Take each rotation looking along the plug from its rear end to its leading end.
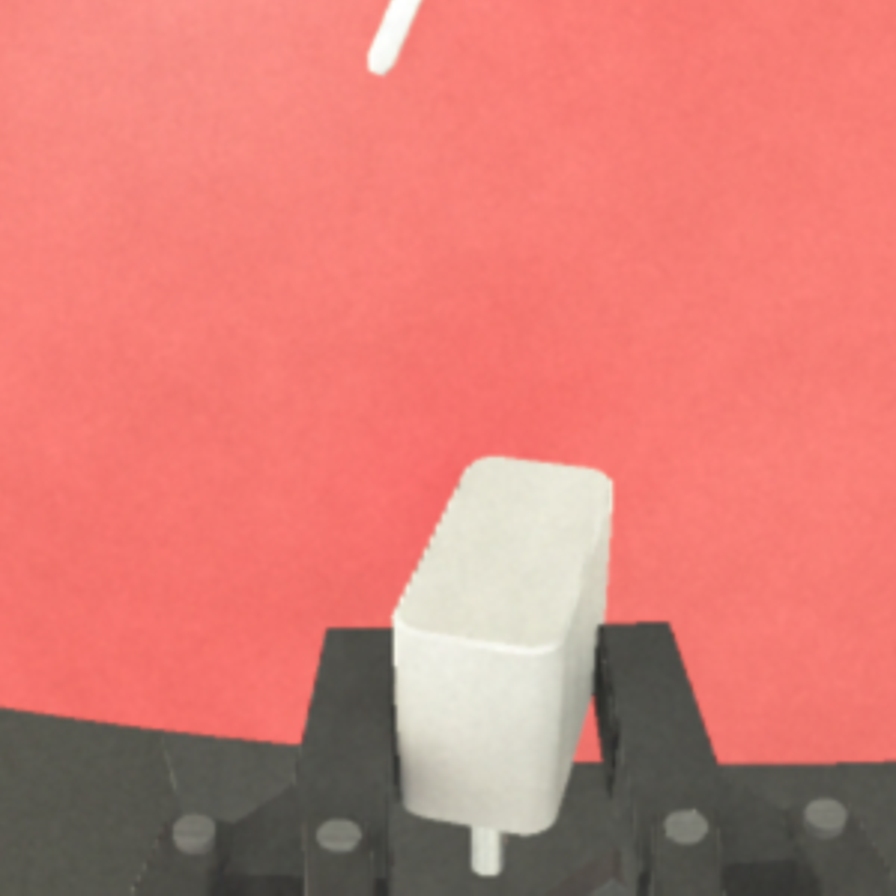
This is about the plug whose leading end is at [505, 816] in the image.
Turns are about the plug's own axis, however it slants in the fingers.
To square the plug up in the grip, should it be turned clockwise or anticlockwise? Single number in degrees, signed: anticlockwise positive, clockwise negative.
16
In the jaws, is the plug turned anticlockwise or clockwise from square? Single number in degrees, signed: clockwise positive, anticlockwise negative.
16
